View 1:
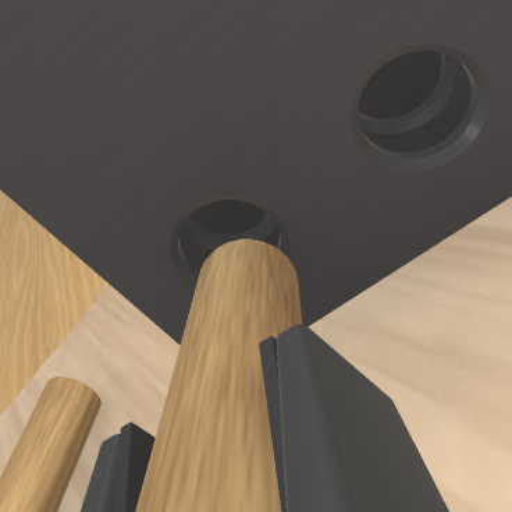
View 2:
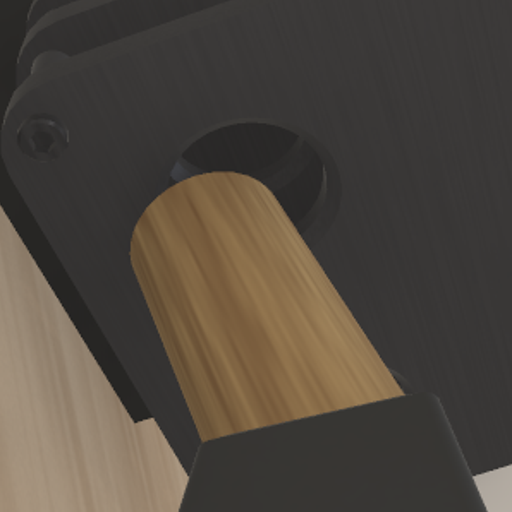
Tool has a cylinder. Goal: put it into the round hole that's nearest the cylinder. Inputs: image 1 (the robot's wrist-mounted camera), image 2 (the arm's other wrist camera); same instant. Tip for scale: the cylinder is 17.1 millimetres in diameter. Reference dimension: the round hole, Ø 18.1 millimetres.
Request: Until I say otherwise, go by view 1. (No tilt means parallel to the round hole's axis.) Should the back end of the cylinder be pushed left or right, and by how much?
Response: Right, 4°
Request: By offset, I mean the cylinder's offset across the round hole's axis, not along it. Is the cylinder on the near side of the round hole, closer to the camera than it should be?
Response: No
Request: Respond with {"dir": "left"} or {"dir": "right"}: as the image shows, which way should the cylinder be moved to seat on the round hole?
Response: {"dir": "left"}
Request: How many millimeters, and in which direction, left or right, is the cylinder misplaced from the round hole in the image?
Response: 3 mm, right
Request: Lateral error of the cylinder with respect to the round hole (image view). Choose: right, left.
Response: Right
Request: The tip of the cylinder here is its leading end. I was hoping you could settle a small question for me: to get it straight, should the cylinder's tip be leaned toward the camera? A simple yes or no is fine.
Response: Yes
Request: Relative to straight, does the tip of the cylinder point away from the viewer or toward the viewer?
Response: away
